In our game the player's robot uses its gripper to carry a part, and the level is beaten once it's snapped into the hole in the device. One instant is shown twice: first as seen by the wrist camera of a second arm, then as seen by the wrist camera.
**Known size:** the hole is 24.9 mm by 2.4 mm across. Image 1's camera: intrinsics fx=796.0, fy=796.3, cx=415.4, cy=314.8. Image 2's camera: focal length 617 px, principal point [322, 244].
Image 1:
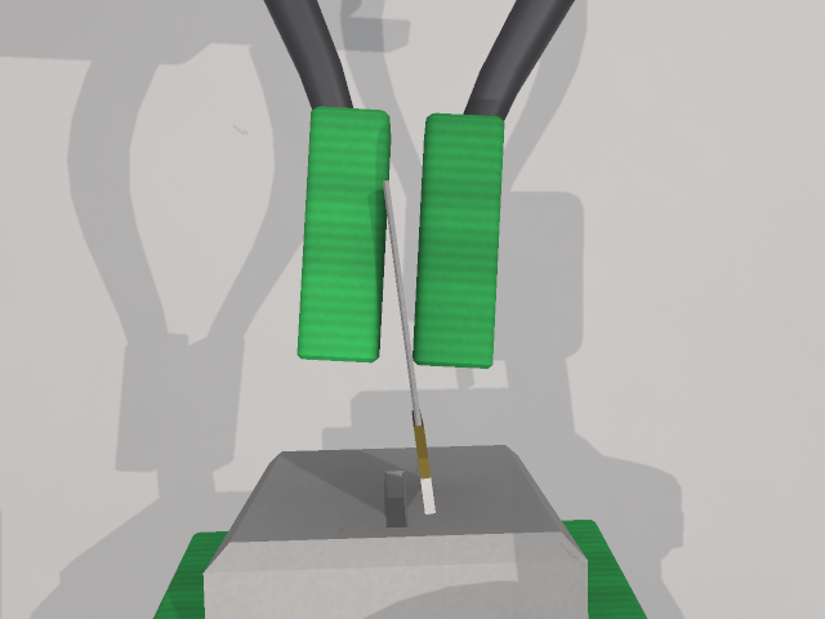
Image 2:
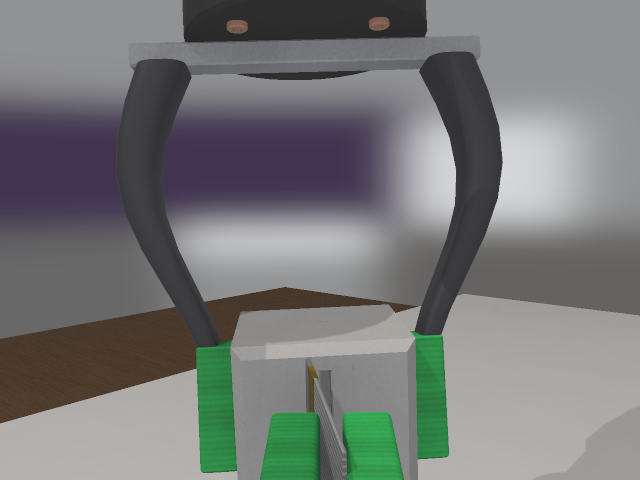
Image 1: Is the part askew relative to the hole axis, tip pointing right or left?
right

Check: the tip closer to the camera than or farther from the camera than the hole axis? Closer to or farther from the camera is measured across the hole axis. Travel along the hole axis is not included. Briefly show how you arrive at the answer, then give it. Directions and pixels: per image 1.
Image 1: tip at [427, 494], hole at [395, 495]
Image 2: tip at [308, 407], hole at [327, 424]
Let g be the gap along the axis, d the offset away from image 1's camera, and s the offset to the right in image 1
s ≈ 4.2 mm
In image 1 it looks 0.0 mm out along the axis: 0.96 g + 0.28 d - 0.01 s = 0.0
In image 2 it looks -4.3 mm out along the axis: 0.4 g + 0.91 d - 0.15 s = -4.3
Solving: g = 1.4 mm, d = -4.6 mm
Answer: closer

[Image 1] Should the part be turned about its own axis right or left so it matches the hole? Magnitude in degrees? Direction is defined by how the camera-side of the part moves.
right, 1 deg

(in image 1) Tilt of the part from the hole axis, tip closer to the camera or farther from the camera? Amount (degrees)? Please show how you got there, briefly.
If it were straight, the part would be seen about 74° from end-on
It's seen about 80° from end-on
Its tail end leans 80 - 74 = 6° farther from the camera, so its tip points closer to the camera
Answer: closer, 6 deg

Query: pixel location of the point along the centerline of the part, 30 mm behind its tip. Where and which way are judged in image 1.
[396, 263]

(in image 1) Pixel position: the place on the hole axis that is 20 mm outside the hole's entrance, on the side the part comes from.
[391, 347]

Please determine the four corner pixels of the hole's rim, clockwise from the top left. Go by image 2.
[320, 371], [330, 371], [334, 475], [324, 476]

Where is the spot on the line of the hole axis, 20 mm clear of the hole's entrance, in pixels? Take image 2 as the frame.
[334, 465]

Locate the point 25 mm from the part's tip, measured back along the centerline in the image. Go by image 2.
[329, 471]

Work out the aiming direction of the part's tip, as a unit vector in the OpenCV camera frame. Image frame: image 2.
[-0.18, -0.22, 0.96]

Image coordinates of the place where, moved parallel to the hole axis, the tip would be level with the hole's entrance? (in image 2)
[308, 405]

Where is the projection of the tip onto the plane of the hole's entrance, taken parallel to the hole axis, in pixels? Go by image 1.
[427, 505]

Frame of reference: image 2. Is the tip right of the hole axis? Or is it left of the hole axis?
left

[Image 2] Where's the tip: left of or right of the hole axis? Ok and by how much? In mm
left, 3.6 mm
